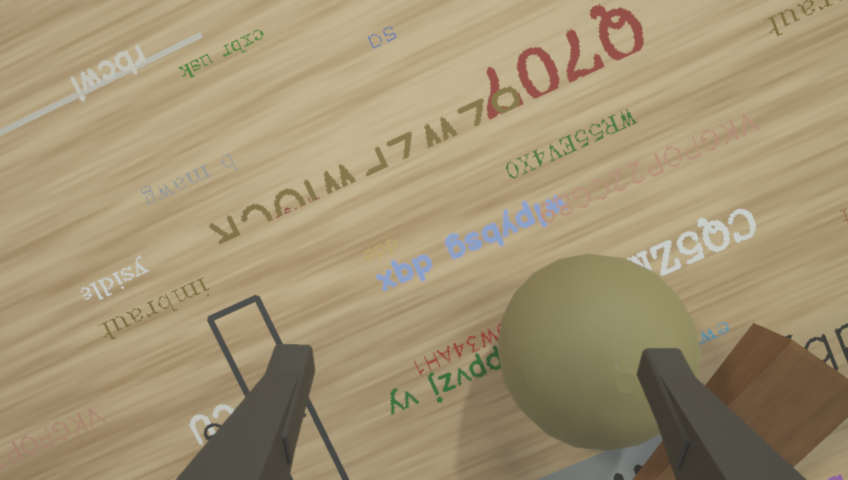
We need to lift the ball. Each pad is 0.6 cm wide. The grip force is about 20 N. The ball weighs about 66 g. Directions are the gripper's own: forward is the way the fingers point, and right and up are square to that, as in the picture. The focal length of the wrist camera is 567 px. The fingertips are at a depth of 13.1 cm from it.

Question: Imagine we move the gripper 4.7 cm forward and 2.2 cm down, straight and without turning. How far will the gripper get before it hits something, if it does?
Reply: About 1.6 cm
